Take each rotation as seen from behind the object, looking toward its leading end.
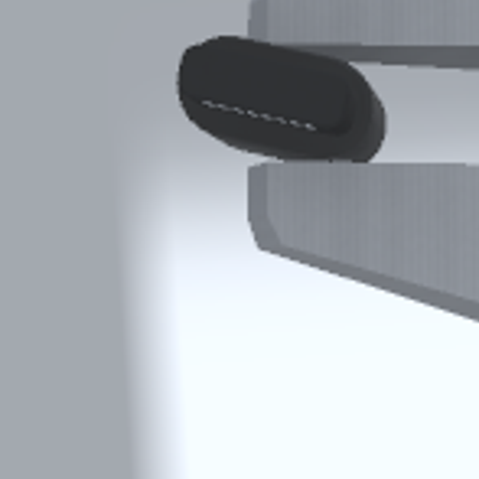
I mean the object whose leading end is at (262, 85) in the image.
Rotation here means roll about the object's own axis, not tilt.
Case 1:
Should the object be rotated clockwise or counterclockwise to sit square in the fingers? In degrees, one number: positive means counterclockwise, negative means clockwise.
-13

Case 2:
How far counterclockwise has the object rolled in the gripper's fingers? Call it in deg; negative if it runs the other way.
13
